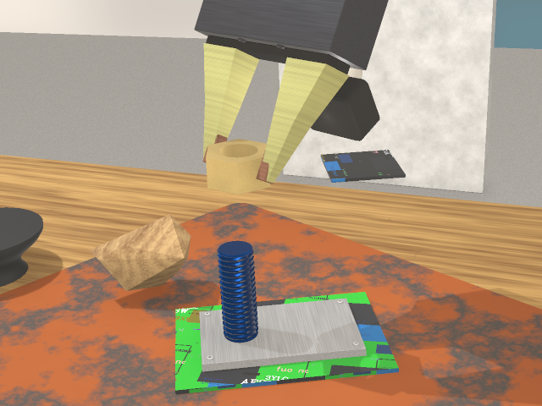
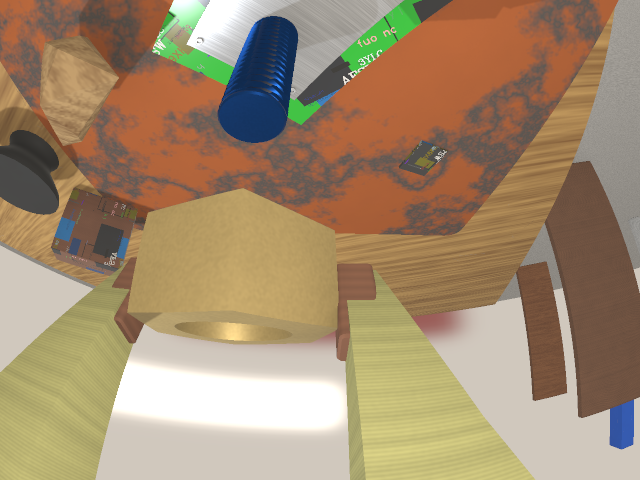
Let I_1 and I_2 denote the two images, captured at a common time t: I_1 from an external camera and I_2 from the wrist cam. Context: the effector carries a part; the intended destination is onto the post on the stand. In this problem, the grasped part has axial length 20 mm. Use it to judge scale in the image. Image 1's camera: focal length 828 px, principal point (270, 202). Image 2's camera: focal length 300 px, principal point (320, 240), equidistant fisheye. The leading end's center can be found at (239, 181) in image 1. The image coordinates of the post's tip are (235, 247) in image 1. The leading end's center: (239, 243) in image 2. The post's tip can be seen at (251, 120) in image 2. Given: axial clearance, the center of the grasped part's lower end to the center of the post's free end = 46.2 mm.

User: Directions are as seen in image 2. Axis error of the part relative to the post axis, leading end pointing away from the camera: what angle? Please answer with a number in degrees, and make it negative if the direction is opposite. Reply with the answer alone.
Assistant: 1
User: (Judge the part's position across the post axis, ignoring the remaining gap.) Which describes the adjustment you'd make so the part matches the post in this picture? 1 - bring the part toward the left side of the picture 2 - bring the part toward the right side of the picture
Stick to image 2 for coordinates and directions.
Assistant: 1
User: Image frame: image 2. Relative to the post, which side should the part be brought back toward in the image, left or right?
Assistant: Left
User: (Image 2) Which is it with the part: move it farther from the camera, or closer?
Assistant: Move it farther from the camera, 4.8 mm.
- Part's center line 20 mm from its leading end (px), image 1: (238, 151)
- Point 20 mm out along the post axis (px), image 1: (233, 219)
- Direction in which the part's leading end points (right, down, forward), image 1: [0.02, 0.92, 0.40]
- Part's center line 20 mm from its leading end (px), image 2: (233, 331)
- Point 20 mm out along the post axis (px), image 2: (241, 166)
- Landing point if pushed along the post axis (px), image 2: (262, 111)
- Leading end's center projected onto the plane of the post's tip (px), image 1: (243, 247)
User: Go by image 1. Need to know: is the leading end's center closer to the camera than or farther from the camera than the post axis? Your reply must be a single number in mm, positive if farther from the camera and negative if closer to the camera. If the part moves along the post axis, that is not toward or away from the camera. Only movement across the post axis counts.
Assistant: -0.8
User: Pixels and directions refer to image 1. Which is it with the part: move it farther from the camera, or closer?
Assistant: Move it farther from the camera, 0.8 mm.
